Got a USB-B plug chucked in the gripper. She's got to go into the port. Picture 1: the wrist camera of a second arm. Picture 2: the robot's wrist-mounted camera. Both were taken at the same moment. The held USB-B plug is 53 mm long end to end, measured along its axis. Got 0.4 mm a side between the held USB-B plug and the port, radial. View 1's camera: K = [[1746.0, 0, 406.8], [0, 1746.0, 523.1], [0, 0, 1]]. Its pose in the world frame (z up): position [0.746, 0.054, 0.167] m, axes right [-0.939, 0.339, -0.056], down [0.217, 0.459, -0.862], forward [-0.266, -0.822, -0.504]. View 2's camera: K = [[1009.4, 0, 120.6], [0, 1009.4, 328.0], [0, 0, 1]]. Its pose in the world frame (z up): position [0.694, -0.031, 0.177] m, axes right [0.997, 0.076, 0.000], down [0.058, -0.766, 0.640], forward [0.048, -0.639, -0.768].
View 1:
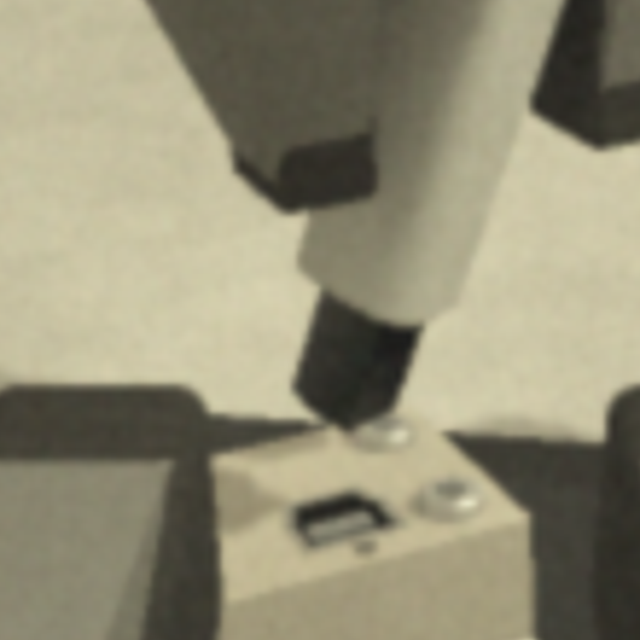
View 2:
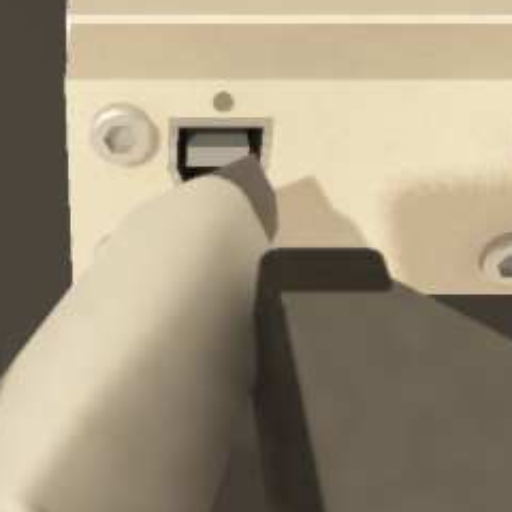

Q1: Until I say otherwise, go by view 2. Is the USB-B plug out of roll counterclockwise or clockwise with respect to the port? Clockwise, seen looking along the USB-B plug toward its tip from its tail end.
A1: Counterclockwise

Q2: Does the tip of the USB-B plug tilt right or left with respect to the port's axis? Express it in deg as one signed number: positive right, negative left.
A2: 14

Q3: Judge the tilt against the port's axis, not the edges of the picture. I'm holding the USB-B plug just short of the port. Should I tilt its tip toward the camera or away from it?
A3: Toward the camera.

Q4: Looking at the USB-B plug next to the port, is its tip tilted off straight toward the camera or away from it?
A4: Its tip is tilted off away from the camera.

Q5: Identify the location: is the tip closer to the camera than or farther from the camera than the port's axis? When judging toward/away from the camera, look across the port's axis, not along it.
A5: Closer

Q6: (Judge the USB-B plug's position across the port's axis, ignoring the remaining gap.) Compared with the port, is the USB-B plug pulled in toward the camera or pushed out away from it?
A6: Pulled in
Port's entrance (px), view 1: (338, 517)
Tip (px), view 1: (339, 404)
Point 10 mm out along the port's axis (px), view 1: (330, 423)
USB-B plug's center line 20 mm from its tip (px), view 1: (402, 202)
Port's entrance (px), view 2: (218, 160)
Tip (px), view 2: (233, 203)
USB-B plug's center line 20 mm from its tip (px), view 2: (181, 299)
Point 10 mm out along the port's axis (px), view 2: (226, 213)
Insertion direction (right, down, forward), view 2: [0.00, -0.64, 0.77]
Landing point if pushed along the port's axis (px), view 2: (222, 131)
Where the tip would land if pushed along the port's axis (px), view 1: (350, 534)

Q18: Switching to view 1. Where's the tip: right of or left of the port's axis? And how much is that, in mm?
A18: 1.0 mm right

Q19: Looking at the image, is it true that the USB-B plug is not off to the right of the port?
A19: No

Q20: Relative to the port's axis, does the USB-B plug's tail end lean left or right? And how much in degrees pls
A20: 19° right

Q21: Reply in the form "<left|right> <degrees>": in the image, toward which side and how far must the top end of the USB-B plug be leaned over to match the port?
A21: left 19
